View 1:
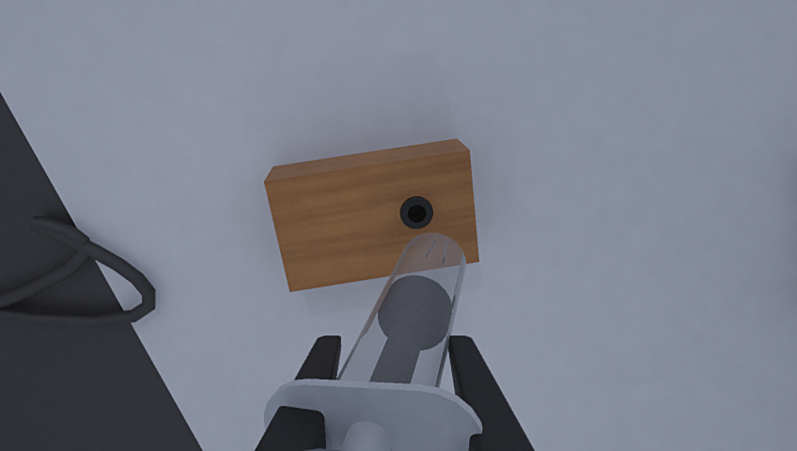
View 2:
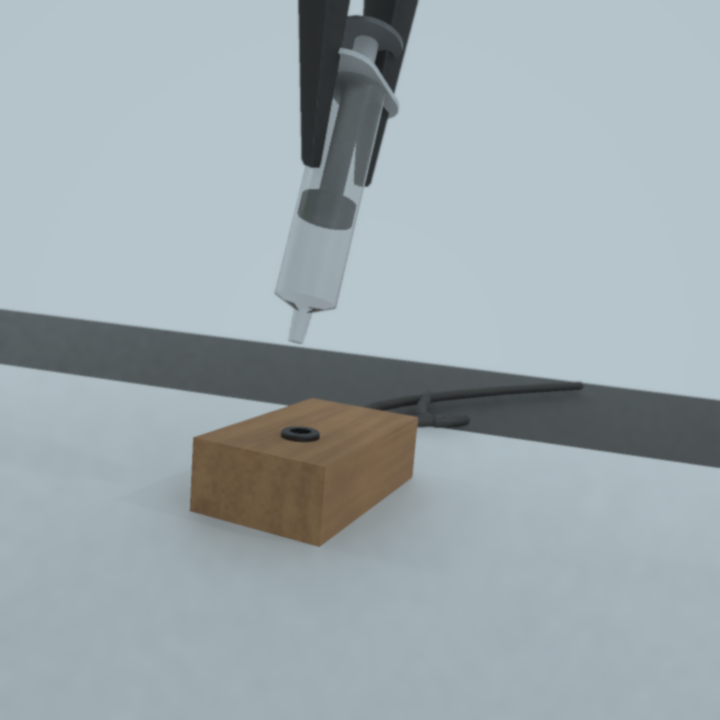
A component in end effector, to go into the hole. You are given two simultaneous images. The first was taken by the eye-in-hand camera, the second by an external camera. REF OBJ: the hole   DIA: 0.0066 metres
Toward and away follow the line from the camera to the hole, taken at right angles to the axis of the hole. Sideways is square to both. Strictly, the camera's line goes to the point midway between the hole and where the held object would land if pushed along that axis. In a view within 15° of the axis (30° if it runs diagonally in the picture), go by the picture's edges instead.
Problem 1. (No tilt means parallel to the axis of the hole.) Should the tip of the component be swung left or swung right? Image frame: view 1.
It should be swung left.

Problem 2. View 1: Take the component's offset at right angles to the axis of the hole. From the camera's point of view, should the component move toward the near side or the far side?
Toward the near side.

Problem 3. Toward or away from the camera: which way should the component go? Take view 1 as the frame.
Toward the camera

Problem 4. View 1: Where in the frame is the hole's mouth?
(417, 213)

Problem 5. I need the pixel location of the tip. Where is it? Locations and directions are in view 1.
(439, 245)

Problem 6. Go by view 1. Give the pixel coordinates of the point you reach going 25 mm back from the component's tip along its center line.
(426, 283)

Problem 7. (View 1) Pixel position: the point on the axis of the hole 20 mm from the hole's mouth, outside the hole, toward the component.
(424, 234)

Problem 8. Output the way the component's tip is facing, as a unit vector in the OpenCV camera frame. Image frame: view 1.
[0.22, -0.35, 0.91]

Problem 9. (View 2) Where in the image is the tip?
(295, 342)

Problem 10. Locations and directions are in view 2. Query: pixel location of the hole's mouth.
(300, 431)

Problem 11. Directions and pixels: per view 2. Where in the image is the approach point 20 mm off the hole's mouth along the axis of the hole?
(305, 364)

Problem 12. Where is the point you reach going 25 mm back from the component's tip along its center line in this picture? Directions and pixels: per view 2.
(315, 258)

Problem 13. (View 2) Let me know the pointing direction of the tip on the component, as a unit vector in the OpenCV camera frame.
[-0.22, 0.97, -0.12]

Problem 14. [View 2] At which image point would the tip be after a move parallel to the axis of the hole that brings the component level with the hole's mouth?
(289, 432)

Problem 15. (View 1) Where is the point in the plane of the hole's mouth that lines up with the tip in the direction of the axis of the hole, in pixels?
(427, 217)

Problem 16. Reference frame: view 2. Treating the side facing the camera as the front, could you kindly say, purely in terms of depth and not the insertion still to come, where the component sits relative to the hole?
In front of it

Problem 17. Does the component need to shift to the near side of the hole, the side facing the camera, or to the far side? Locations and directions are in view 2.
far

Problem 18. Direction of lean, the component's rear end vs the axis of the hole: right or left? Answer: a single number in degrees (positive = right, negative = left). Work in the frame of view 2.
9

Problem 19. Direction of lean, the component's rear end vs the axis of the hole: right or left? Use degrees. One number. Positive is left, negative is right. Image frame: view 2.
-9
